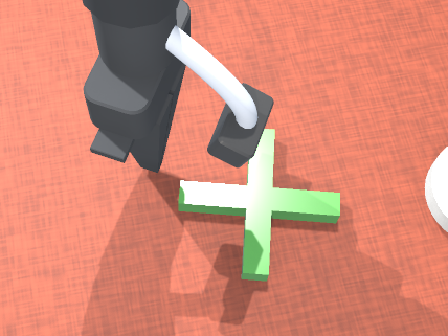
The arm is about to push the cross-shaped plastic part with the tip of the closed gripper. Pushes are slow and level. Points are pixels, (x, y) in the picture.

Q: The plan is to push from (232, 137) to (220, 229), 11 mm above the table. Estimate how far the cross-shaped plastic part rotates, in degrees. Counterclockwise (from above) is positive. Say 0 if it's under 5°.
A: 36
